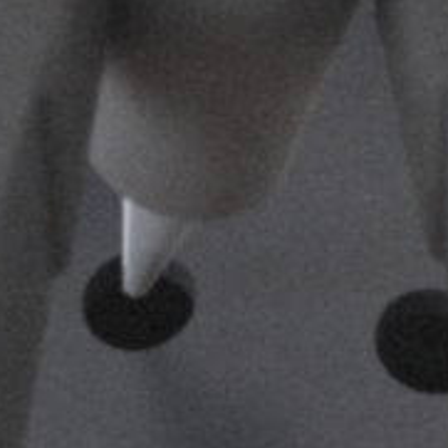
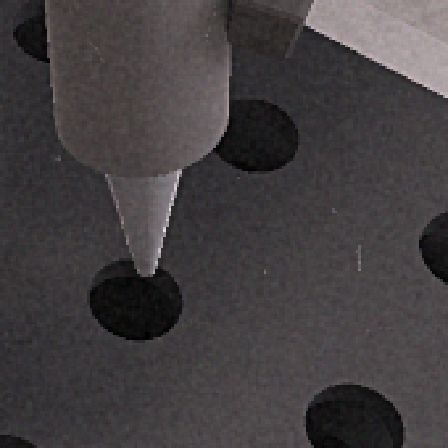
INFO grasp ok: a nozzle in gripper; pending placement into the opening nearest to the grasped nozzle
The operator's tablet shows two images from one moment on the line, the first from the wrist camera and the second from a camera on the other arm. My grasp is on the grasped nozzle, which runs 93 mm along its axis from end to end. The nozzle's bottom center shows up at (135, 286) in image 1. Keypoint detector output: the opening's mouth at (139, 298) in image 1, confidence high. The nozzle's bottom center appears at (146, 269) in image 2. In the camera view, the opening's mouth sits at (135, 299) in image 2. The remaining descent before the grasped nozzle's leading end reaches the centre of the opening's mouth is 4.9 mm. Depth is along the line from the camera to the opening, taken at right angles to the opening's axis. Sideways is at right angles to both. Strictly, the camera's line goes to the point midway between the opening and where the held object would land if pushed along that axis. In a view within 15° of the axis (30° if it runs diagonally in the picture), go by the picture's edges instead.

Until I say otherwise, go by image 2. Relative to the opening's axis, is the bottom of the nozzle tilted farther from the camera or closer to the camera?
Closer
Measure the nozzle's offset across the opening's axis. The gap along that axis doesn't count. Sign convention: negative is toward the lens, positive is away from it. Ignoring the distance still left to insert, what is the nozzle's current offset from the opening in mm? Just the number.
1.8
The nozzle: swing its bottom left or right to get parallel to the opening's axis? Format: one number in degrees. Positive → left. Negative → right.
+13
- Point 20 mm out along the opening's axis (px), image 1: (126, 178)
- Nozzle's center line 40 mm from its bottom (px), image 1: (215, 43)
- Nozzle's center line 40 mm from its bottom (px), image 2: (138, 41)
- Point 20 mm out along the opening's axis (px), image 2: (164, 218)
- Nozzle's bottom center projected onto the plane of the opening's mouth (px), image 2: (139, 288)
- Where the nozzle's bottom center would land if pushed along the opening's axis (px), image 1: (138, 314)
